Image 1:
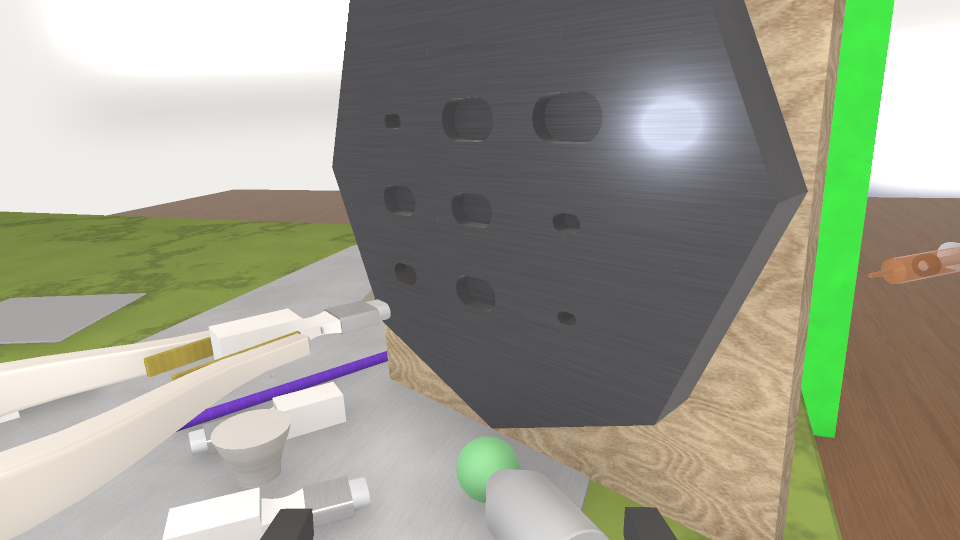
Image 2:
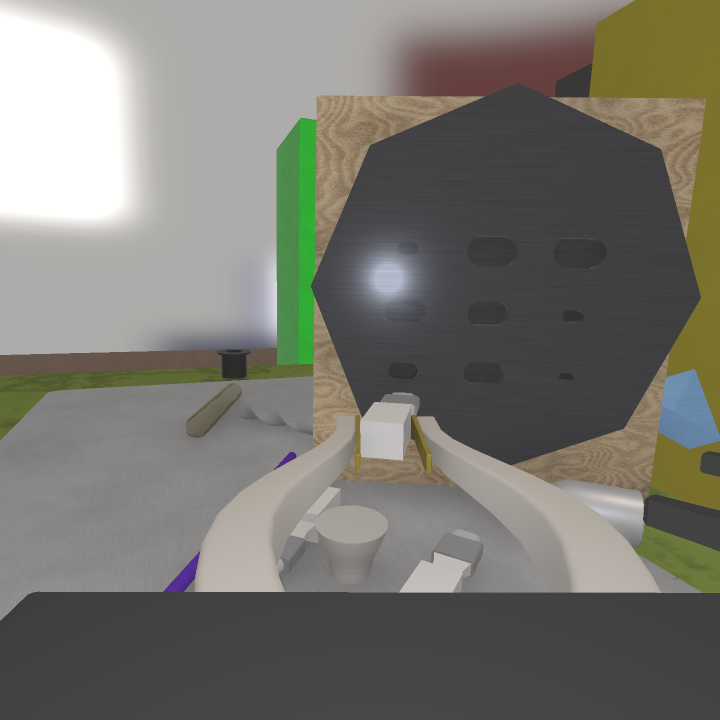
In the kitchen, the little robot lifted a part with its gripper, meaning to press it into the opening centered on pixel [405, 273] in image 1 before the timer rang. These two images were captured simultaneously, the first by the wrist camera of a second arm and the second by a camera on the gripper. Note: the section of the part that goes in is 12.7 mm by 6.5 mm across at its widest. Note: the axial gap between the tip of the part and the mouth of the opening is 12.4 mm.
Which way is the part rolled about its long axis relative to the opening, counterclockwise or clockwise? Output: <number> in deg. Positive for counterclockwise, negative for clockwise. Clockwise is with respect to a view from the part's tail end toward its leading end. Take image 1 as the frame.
1
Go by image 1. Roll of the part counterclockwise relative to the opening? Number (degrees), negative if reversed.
1
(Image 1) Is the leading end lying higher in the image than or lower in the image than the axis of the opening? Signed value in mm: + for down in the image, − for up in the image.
10.8
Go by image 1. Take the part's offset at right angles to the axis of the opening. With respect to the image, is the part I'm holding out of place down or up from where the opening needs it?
down
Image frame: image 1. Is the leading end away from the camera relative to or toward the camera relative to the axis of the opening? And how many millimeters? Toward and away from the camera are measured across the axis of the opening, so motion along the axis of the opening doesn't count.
Away, 3.8 mm
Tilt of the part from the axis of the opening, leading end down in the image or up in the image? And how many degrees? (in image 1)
Down, 4°
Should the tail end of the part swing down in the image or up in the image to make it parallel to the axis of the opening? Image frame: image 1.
Down
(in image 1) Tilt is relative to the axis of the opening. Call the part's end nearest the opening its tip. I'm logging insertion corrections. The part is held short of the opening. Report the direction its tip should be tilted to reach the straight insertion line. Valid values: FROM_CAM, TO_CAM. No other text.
FROM_CAM
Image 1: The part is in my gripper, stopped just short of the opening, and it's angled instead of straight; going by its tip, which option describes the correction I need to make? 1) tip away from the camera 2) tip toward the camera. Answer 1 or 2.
1
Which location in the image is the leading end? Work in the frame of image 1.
(383, 308)
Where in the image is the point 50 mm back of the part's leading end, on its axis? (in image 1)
(255, 341)
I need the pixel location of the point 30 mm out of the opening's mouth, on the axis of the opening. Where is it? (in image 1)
(341, 292)
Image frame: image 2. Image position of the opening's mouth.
(402, 370)
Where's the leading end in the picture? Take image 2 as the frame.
(402, 398)
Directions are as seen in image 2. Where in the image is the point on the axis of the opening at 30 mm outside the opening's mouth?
(404, 383)
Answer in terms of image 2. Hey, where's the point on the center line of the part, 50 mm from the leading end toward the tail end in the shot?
(386, 429)
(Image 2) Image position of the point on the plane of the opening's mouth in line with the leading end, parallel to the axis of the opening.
(402, 392)
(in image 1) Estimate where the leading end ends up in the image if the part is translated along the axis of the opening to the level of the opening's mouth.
(408, 300)
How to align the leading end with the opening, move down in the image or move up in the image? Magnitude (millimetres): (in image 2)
Up, 11.5 mm
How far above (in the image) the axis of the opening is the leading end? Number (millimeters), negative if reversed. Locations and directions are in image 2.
-11.5
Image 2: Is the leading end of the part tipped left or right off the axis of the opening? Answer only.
Right
